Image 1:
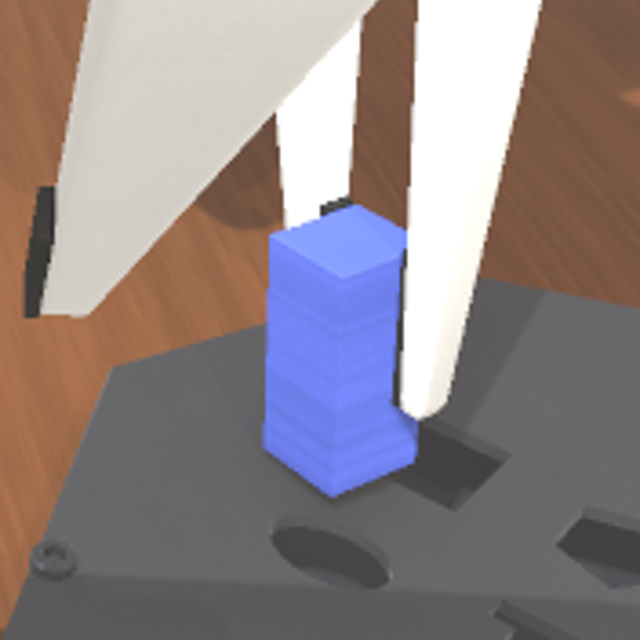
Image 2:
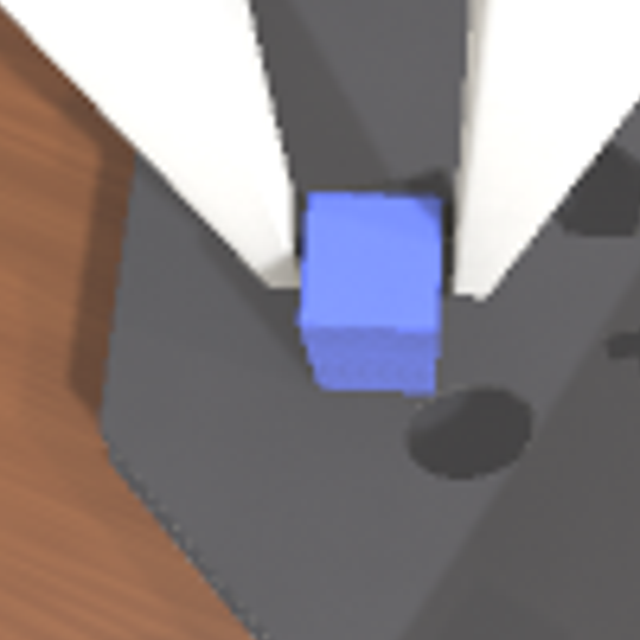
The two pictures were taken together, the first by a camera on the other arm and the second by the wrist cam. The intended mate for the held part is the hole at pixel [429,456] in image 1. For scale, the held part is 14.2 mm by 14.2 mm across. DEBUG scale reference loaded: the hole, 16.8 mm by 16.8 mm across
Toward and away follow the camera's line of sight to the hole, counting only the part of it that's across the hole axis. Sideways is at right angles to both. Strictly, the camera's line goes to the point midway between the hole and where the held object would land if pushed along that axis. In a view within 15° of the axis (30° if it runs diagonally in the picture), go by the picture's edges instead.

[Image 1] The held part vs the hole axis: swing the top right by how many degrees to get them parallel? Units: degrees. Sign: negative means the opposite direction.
8
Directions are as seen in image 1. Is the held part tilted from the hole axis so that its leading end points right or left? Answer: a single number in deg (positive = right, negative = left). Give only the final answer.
8
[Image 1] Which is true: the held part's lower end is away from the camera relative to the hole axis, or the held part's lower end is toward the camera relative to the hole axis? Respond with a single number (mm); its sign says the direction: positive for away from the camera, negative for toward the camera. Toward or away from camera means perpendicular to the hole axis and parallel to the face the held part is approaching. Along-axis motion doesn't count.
-8.8
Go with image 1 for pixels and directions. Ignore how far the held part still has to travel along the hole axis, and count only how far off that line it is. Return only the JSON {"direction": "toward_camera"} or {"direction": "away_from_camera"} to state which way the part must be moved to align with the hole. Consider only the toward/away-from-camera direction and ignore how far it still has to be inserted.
{"direction": "away_from_camera"}
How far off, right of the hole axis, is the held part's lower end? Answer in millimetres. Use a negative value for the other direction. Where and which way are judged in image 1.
-11.7
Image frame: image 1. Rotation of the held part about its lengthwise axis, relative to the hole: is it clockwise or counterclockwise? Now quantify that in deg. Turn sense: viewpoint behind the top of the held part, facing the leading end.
Clockwise, 21°
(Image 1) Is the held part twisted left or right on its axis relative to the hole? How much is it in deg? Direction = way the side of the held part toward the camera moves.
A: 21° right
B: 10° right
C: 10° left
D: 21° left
D
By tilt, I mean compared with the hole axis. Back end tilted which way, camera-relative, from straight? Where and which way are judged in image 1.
Away from the camera.
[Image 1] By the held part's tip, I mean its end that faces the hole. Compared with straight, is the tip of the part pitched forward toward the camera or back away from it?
The tip is pitched forward toward the camera.
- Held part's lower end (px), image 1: [338, 456]
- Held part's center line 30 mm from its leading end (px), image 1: [348, 260]
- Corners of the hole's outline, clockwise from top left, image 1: [345, 457], [405, 403], [512, 454], [455, 512]
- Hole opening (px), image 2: [405, 238]
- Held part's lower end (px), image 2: [380, 335]
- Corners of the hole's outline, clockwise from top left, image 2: [324, 196], [444, 165], [486, 280], [363, 314]
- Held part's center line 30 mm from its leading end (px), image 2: [372, 267]
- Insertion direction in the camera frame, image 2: [-0.12, 0.25, 0.96]
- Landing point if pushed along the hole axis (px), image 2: [377, 342]
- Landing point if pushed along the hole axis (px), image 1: [334, 473]
